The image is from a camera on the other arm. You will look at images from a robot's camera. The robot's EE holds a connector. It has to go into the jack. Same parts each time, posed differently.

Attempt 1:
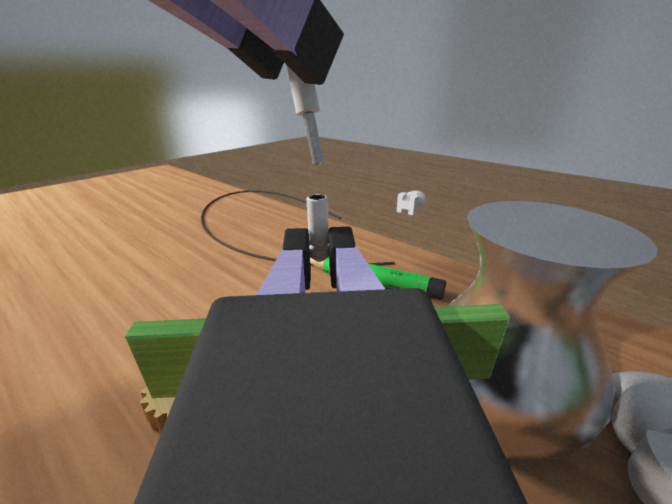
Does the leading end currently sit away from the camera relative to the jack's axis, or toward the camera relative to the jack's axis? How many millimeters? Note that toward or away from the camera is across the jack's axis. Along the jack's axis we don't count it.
0.5 mm toward

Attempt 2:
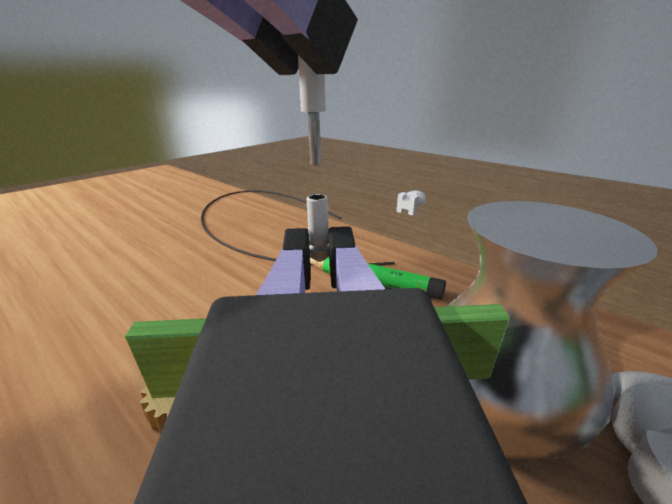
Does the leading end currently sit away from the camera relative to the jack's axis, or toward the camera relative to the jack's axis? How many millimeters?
0.0 mm

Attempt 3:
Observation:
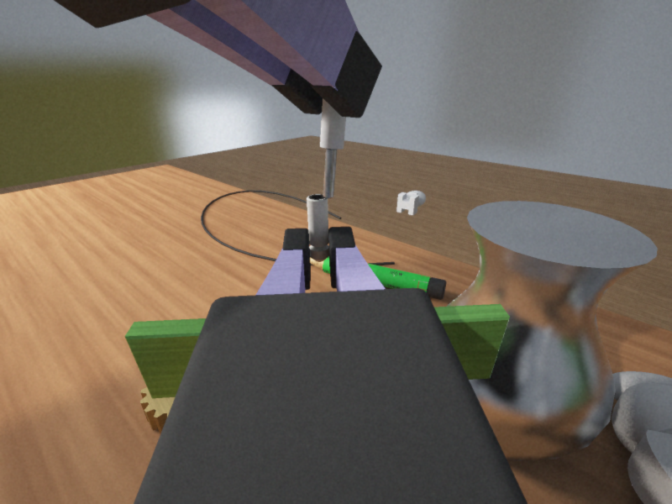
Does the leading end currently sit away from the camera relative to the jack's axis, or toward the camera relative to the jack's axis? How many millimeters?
2.1 mm toward

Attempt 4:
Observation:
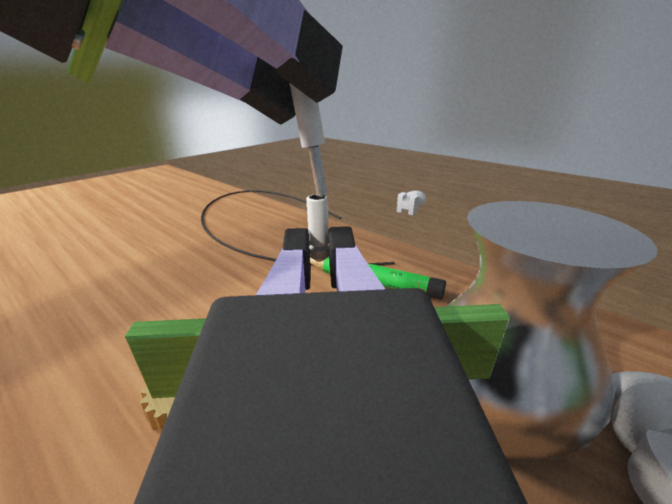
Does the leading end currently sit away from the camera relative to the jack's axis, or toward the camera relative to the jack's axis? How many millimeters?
2.4 mm toward

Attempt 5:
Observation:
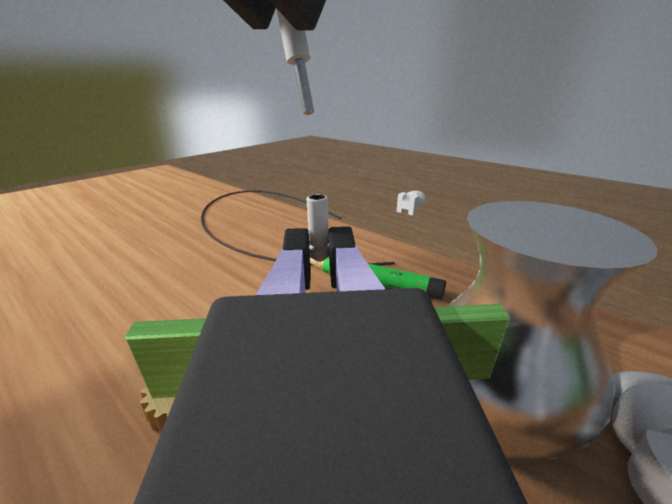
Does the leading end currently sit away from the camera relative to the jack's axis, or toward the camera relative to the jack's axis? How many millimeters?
6.4 mm away

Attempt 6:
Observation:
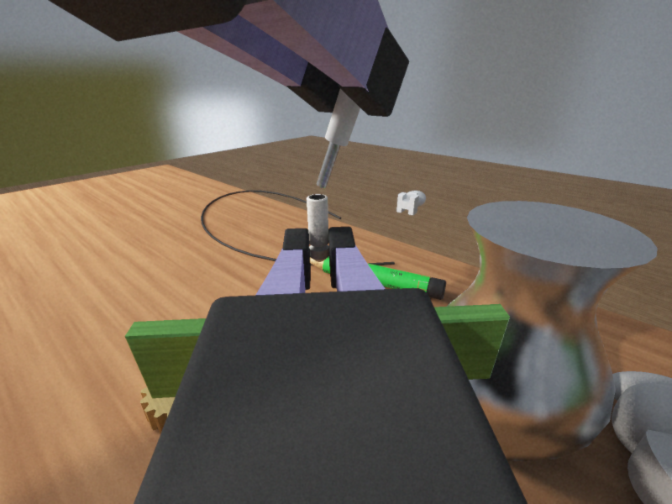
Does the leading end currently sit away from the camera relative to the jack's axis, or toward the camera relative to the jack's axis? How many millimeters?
2.1 mm away

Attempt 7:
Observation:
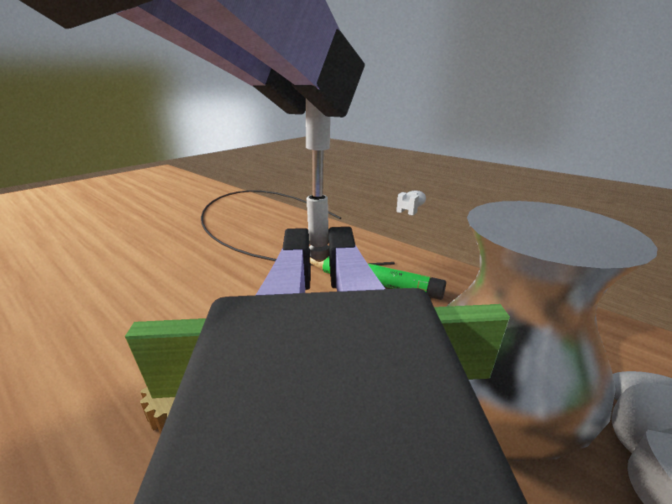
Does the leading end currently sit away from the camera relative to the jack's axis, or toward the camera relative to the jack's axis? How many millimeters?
0.1 mm away

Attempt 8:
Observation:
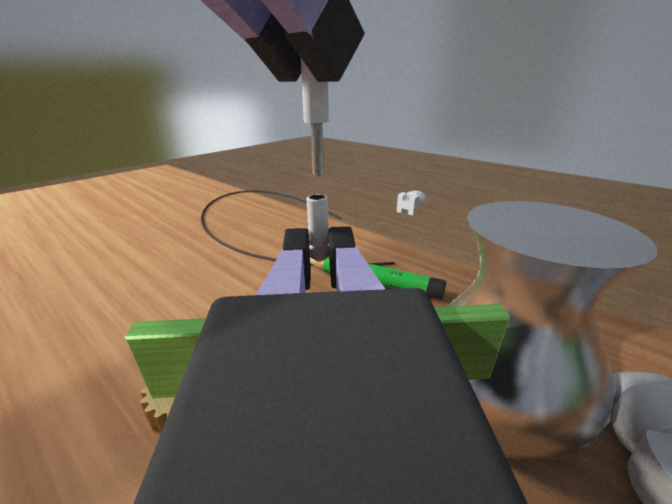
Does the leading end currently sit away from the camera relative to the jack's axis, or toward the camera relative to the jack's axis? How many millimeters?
3.1 mm toward
